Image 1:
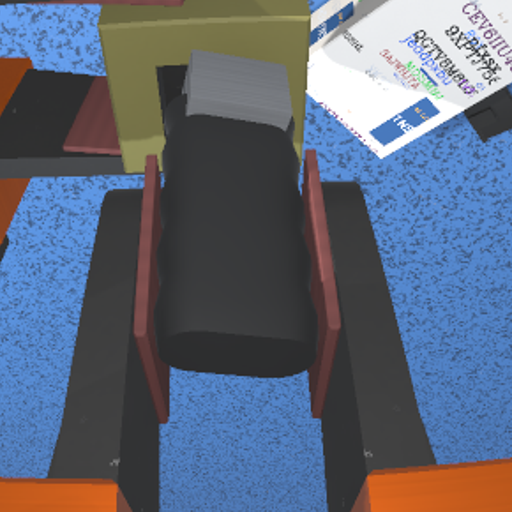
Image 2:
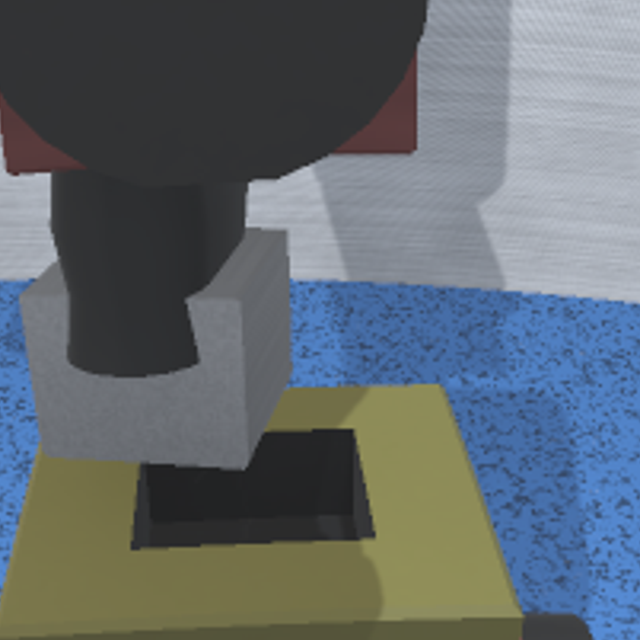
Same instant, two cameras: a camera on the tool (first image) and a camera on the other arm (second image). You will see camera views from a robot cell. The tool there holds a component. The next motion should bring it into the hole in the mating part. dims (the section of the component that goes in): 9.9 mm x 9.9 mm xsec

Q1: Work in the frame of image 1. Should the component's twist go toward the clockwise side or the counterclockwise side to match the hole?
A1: counterclockwise
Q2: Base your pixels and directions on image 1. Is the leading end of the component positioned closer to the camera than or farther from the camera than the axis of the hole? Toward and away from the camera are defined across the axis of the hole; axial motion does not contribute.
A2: Closer
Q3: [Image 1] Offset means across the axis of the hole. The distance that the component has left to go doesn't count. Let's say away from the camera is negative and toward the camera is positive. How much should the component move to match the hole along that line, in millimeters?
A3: -4 mm
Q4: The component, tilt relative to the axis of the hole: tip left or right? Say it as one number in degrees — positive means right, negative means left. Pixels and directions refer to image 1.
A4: 0
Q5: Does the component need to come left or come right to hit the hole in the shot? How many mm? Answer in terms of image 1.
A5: Left, 2 mm
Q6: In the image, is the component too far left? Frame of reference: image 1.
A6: No
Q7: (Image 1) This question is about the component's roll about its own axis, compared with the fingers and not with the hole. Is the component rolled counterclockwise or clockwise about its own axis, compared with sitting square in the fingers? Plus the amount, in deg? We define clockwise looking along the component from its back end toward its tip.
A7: Clockwise, 14°
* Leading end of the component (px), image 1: (228, 91)
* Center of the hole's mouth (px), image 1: (208, 102)
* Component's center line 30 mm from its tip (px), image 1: (237, 330)
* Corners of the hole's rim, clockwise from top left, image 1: (155, 66), (257, 61), (257, 136), (164, 139)
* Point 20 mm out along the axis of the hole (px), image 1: (209, 237)
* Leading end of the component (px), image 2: (173, 417)
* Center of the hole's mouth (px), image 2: (250, 483)
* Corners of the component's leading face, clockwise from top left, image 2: (112, 374), (286, 383), (244, 469), (49, 457)
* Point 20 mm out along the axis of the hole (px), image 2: (229, 72)
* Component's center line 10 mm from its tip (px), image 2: (156, 224)
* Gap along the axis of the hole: 3 mm
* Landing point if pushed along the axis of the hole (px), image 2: (177, 464)
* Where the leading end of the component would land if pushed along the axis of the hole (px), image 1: (228, 76)
